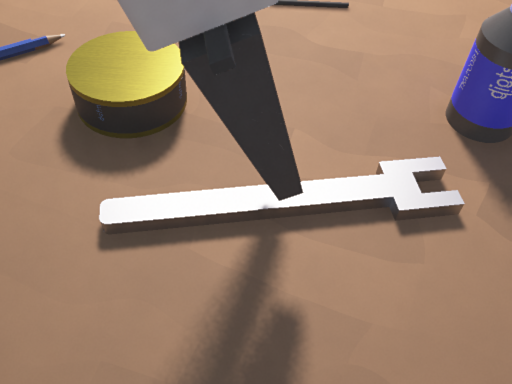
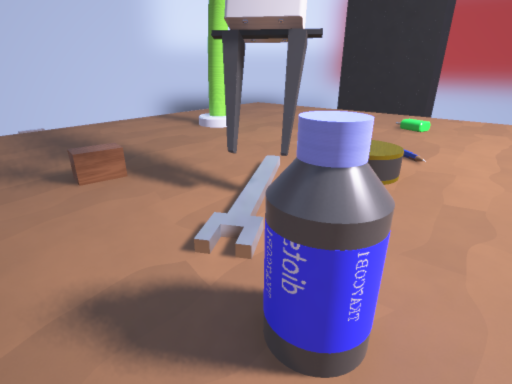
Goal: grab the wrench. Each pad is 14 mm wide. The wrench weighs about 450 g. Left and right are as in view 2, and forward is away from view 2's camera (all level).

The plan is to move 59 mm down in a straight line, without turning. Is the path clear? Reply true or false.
false
